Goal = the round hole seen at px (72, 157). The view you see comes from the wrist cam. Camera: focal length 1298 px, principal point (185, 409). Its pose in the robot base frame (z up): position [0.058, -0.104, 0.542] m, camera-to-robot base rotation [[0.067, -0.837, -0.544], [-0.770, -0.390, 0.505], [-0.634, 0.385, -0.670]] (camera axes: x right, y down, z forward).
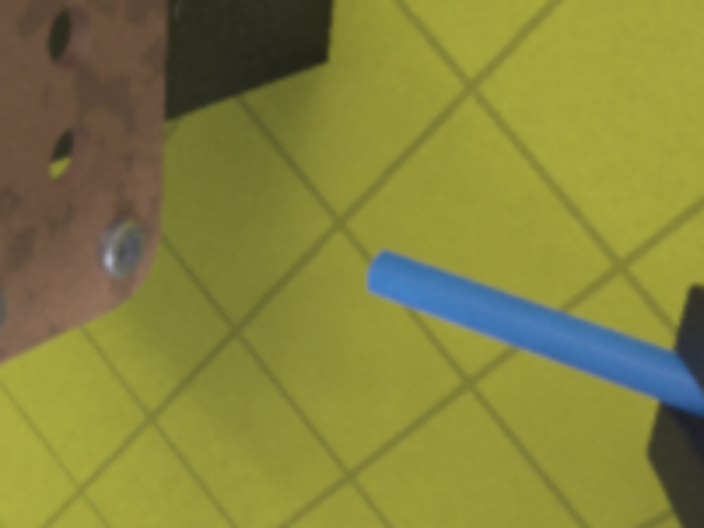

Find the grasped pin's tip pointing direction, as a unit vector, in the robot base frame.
[-0.03, 1.00, 0.00]
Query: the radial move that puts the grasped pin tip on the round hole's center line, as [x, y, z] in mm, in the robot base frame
[18.7, 0.8, 34.3]
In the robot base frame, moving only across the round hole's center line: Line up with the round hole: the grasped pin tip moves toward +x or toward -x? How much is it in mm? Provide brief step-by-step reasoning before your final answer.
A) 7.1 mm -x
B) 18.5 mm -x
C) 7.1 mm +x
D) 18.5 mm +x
Move toward the bottom of the picture ≈ -0.6 mm, along [-0.88, -0.04, 0.46]
Move away from the viewer ≈ -39.1 mm, along [-0.46, -0.02, -0.89]
x: -0.6 × -0.88 + -39.1 × -0.46 = 18.5 mm
Final answer: D
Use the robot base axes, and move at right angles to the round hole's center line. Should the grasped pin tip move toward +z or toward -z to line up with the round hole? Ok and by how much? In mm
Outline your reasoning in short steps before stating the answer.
Move toward the bottom of the picture ≈ -0.6 mm, along [-0.88, -0.04, 0.46]
Move away from the viewer ≈ -39.1 mm, along [-0.46, -0.02, -0.89]
z: -0.6 × 0.46 + -39.1 × -0.89 = 34.5 mm
Final answer: 34.5 mm +z
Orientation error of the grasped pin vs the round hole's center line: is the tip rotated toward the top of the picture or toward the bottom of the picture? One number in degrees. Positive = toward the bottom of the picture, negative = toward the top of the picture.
-1
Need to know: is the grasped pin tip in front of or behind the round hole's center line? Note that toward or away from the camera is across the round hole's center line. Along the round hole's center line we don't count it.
Behind
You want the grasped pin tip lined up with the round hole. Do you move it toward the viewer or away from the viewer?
Toward
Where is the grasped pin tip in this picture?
(379, 271)
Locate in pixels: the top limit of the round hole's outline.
(81, 127)
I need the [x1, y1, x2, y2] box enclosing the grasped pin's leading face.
[366, 250, 391, 292]
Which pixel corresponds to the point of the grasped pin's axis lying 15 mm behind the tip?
(522, 323)
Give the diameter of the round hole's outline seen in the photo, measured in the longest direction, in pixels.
62
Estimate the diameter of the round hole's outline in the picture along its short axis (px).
40
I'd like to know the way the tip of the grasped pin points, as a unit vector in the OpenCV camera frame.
[-0.77, -0.36, 0.52]
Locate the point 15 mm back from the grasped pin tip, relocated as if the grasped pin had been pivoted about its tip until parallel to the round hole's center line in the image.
(523, 321)
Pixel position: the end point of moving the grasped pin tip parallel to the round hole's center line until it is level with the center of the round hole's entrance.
(318, 250)
